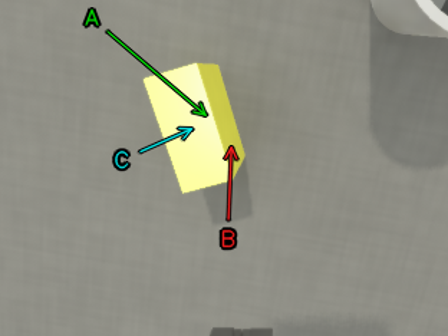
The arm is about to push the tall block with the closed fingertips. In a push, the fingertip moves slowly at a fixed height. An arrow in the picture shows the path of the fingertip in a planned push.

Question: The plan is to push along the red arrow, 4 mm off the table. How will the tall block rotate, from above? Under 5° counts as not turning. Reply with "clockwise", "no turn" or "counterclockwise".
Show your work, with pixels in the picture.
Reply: The push goes from (228, 219) to (231, 147).
In the picture, it goes mostly up.
The center of mass is at (202, 123). Projected to the push's height, it's at (210, 117).
The push's line passes right of the center of mass.
Pushing up, right of the center of mass, turns it counterclockwise.
Answer: counterclockwise
